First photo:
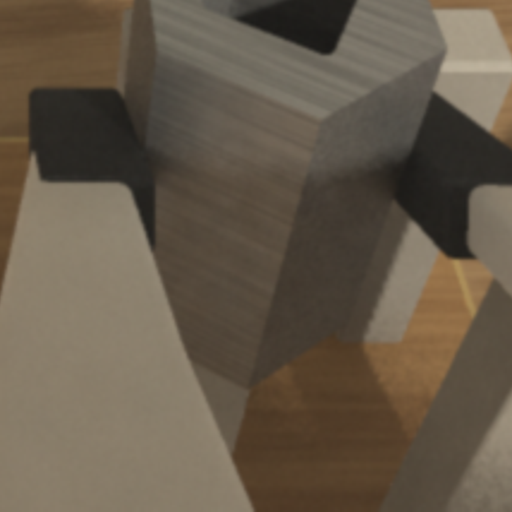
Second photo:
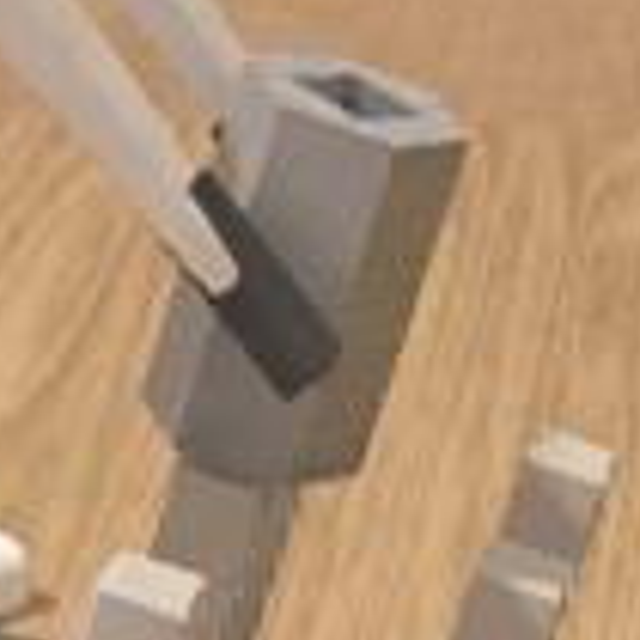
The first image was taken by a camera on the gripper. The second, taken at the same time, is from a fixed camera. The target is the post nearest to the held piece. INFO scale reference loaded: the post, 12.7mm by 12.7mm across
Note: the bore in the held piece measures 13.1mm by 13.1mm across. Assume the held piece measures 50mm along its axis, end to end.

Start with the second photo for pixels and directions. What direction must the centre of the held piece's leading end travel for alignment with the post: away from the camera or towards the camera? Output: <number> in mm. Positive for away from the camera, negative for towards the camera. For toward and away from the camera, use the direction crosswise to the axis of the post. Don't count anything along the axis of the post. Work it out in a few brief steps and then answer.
The second photo: leading end at (249, 436), post at (233, 457)
The first photo: leading end at (224, 264), post at (205, 294)
Let g be the gap along the axis, d the offset away from the second photo's camera, and s the offset to the right in the second photo
s ≈ 1.2 mm
In the second photo it looks 3.2 mm out along the axis: 0.93 g + 0.38 d = 3.2
In the first photo it looks 1.5 mm across the axis (right is positive): -0.91 d - 0.41 s = 1.5
Solving: g = 4.3 mm, d = -2.2 mm
Final answer: +2.2

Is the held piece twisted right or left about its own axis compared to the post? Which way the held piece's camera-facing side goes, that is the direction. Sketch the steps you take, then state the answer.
Across its leading end, its midline runs from (177, 391) to (322, 483)
Matched to the post, that would run from (153, 402) to (344, 471)
So it's rolled about 30° left
Final answer: left

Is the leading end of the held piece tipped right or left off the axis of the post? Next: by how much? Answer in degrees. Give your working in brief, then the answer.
Leading end at (249, 436)
30 mm back along its center line: (314, 234)
If it were straight, that would be at (314, 234)
The difference has a component of 0.0 px right
At about 7.74 px/mm, that's 0.0 / 7.74 = 0.0 mm
Its rear end leans asin(0.0 / 30) = 0° that way
Final answer: 0 degrees

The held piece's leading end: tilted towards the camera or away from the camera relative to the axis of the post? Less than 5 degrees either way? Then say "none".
none

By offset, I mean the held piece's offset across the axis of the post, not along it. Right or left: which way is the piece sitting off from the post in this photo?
right

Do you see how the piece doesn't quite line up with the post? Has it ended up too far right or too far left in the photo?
It's ended up too far right.
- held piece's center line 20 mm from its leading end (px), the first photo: (245, 168)
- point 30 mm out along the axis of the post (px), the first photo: (235, 149)
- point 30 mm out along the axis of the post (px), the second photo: (297, 256)
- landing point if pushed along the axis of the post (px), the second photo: (240, 465)
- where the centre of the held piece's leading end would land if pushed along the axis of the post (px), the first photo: (220, 283)

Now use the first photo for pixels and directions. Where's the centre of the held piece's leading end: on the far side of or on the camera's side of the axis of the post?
far side
